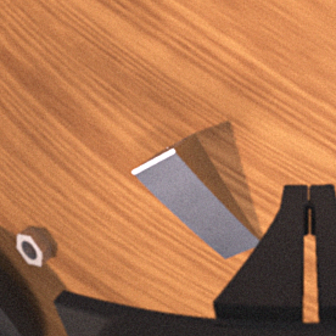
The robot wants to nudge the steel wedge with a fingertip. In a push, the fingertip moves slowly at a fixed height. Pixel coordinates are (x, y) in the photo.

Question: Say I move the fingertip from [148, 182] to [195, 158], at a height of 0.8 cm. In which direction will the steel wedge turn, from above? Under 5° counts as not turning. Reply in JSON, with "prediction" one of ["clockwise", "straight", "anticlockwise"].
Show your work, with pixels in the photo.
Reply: In the photo, it goes mostly right.
The center of mass is at [194, 190]. Projected to the push's height, it's at [197, 187].
The push's line passes above the center of mass.
Pushing right, above the center of mass, turns it clockwise.
Answer: {"prediction": "clockwise"}
